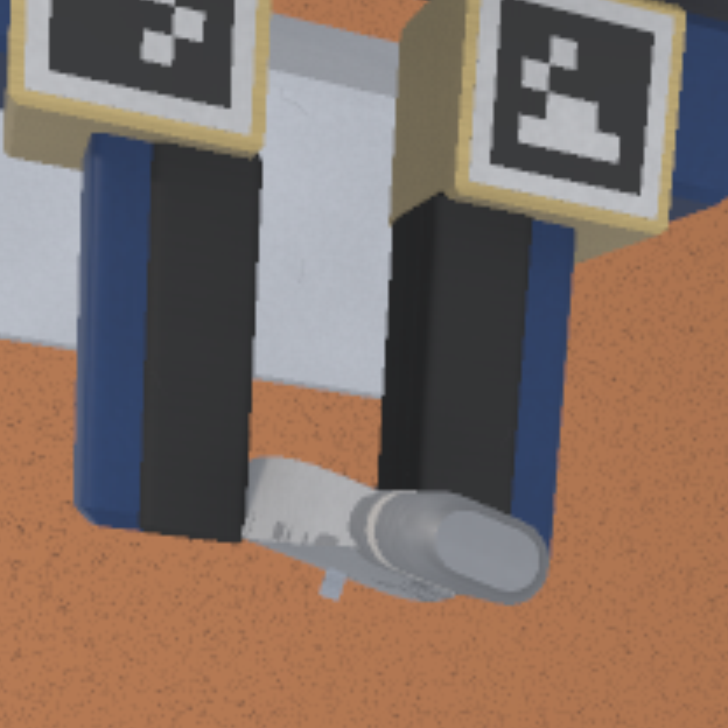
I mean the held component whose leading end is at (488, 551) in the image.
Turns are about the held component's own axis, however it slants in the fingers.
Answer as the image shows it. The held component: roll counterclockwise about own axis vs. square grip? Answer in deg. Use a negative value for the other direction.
-15
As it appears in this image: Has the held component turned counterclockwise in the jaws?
No
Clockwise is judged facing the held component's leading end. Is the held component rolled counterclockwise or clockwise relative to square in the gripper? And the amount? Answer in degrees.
15 degrees clockwise
